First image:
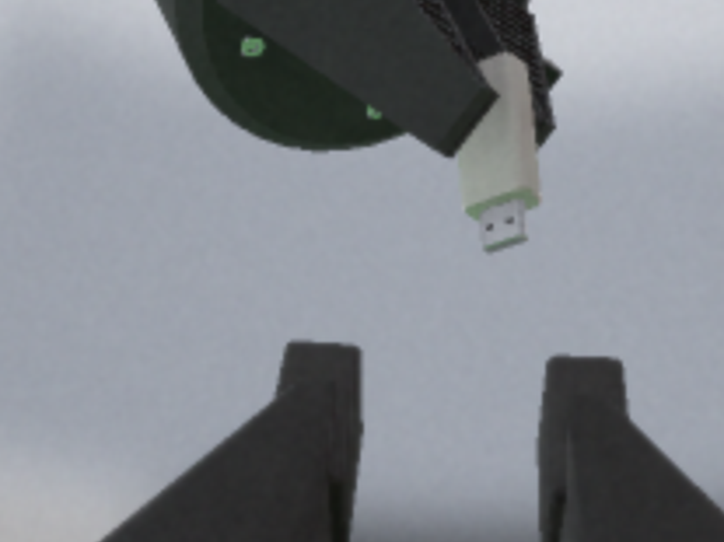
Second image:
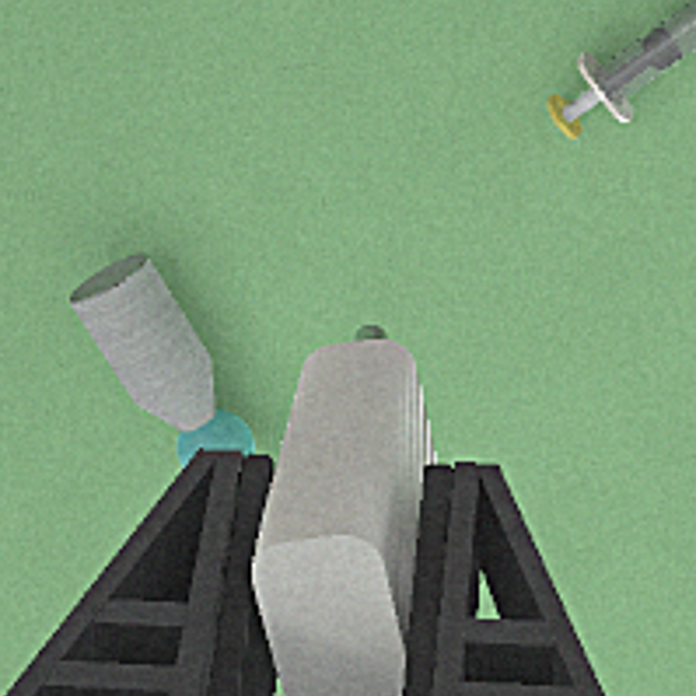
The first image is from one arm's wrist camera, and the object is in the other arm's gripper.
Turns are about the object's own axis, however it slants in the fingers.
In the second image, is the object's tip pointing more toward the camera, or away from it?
away
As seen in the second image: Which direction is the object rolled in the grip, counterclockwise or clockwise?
counterclockwise
